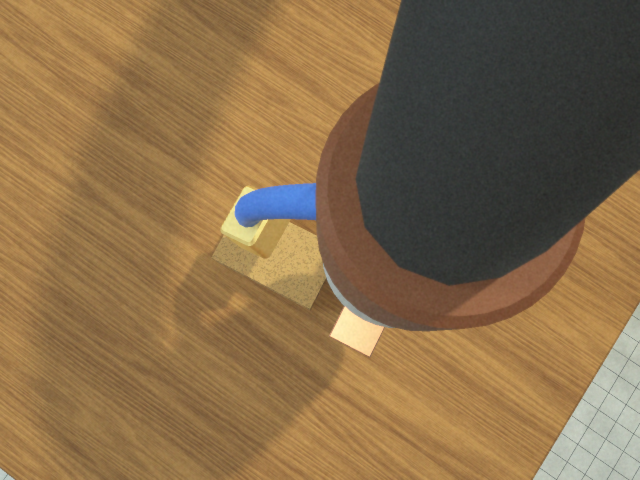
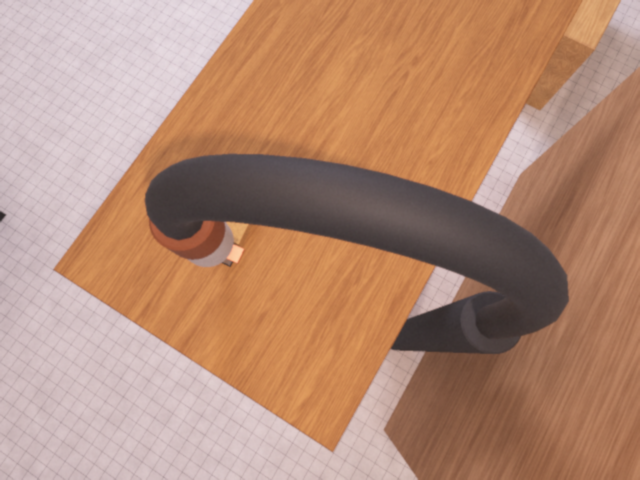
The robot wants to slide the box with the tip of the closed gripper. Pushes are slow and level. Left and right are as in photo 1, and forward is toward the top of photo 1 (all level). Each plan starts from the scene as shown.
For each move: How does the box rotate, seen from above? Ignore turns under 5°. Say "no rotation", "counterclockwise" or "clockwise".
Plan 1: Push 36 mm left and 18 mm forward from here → counterclockwise
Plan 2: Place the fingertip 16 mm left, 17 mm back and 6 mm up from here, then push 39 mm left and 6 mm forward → clockwise
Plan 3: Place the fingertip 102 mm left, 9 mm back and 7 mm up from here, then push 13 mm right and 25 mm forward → clockwise
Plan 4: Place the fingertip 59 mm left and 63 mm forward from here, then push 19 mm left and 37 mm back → counterclockwise
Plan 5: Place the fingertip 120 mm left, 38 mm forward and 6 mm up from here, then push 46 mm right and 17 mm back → no rotation
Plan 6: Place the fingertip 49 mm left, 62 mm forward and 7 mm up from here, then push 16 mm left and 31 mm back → counterclockwise
